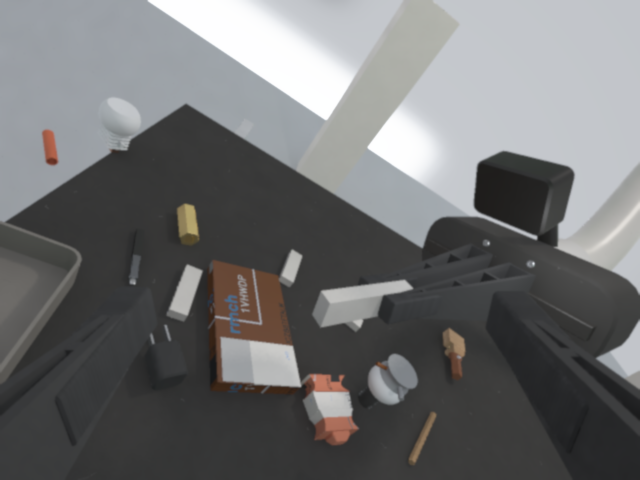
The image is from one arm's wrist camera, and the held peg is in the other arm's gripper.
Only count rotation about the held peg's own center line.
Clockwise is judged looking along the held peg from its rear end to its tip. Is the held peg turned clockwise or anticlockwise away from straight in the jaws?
anticlockwise
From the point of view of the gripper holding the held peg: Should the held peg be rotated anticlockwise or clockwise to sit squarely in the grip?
clockwise
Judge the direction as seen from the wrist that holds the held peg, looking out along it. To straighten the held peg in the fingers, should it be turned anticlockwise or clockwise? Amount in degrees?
clockwise, 10°
